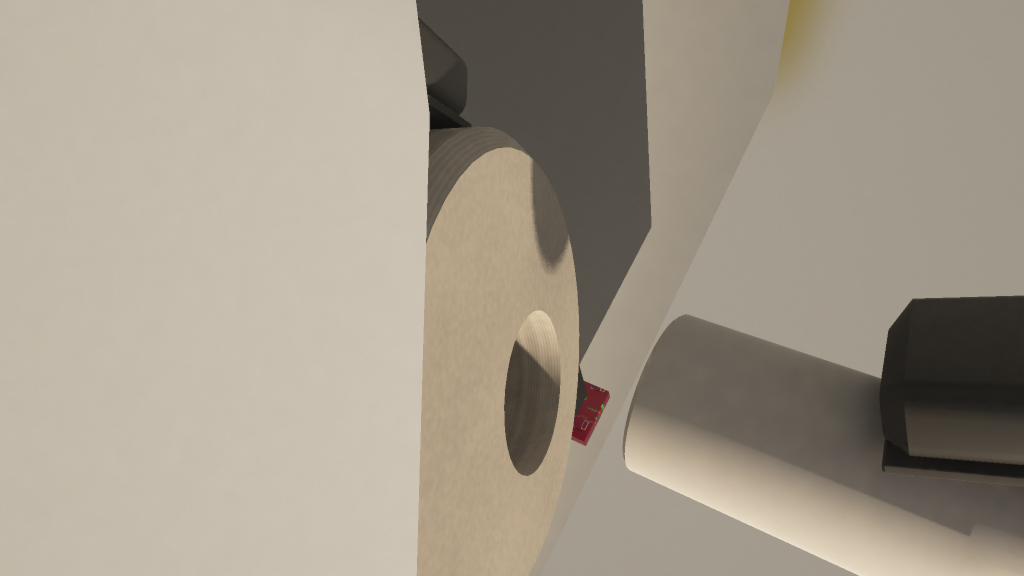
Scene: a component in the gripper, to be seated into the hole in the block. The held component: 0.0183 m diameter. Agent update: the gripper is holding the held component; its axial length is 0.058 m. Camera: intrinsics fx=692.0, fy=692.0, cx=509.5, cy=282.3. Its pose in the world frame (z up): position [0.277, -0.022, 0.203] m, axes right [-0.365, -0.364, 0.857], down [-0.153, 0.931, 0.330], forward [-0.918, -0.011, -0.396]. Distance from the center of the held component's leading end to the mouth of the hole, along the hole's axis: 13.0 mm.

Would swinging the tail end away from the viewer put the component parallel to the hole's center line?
yes
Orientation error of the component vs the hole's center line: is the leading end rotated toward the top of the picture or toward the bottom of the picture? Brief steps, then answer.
Leading end at (656, 390)
30 mm back along its center line: (964, 511)
If it were straight, that would be at (974, 418)
The difference has a component of 93.2 px toward the bottom of the picture
At about 10.99 px/mm, that's 93.2 / 10.99 = 8.5 mm
Its tail end leans asin(8.5 / 30) = 16° that way, so its leading end points toward the top of the picture
Final answer: up
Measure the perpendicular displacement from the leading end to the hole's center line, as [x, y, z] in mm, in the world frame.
[3.6, 1.3, 0.4]
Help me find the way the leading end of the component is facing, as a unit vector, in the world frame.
[-0.08, 0.02, -1.00]
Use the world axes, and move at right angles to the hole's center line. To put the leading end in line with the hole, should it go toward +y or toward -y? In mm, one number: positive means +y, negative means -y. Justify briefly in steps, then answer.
Move toward the bottom of the picture ≈ 1.4 mm, along [0.01, 0.95, 0.31]
Move away from the viewer ≈ -3.6 mm, along [-1.00, 0.01, 0.00]
y: 1.4 × 0.95 + -3.6 × 0.01 = 1.3 mm
Final answer: 1.3
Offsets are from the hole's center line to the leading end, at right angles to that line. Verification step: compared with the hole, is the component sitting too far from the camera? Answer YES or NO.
YES
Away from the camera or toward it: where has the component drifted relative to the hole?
Away from it
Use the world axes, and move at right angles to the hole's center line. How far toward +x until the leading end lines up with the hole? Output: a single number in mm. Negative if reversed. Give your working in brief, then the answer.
Move toward the bottom of the picture ≈ 1.4 mm, along [0.01, 0.95, 0.31]
Move away from the viewer ≈ -3.6 mm, along [-1.00, 0.01, 0.00]
x: 1.4 × 0.01 + -3.6 × -1.0 = 3.6 mm
Final answer: 3.6
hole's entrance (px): (535, 391)
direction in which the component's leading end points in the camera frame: [-0.84, -0.30, 0.46]
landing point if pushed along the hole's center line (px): (546, 380)
